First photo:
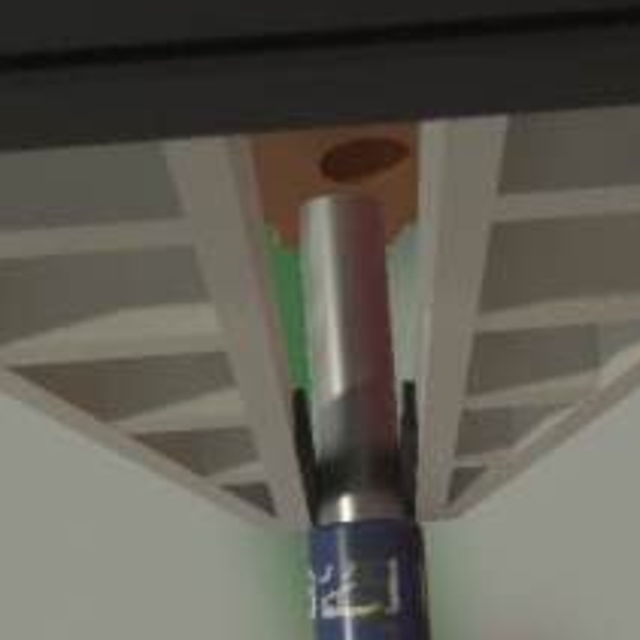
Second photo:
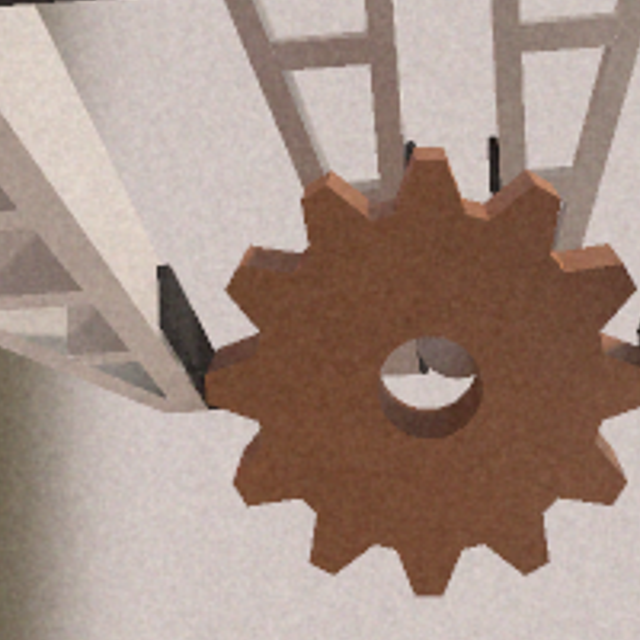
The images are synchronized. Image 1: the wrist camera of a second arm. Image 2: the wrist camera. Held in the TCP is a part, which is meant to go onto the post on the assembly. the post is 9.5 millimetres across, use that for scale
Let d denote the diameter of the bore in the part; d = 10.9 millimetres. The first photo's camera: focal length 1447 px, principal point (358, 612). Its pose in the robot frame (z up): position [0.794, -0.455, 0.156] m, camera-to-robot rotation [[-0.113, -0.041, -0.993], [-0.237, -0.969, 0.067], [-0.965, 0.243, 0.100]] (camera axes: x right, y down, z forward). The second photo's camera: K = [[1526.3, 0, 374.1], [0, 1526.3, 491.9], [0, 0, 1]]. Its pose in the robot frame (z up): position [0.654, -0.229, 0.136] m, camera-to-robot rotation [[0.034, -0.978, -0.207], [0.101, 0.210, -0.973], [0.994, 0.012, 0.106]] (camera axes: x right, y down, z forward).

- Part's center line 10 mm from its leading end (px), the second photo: (429, 384)
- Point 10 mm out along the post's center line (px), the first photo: (334, 121)
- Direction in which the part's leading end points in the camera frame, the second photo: [0.02, -0.33, 0.95]
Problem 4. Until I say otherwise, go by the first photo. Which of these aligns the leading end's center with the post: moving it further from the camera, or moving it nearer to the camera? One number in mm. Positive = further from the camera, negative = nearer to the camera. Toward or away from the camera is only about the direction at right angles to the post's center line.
-2
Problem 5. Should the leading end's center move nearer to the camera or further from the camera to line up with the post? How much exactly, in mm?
2 mm nearer
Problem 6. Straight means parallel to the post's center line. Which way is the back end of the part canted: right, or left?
It's canted left.
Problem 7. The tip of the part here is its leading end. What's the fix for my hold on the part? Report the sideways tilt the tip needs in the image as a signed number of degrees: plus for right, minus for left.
-2°
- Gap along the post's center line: 6 mm
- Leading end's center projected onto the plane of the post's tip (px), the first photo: (369, 211)
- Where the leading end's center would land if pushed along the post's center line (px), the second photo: (429, 354)
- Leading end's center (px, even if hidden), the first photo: (366, 161)
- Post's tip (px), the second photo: (457, 337)
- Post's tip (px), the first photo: (340, 208)
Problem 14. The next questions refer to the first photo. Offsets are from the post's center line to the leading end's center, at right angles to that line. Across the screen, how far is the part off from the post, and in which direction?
3 mm to the right
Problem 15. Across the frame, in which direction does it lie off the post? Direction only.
right
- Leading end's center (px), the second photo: (428, 361)
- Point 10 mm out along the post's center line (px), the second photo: (456, 347)
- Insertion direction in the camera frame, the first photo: [0.07, 1.00, -0.05]
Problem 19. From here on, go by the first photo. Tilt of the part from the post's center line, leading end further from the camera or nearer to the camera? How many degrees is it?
7 degrees nearer
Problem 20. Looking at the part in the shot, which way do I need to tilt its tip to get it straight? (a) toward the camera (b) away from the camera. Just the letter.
b
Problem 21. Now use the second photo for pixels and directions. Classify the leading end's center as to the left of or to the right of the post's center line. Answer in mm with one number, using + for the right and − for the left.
-3
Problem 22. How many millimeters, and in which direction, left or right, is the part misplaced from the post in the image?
3 mm, left
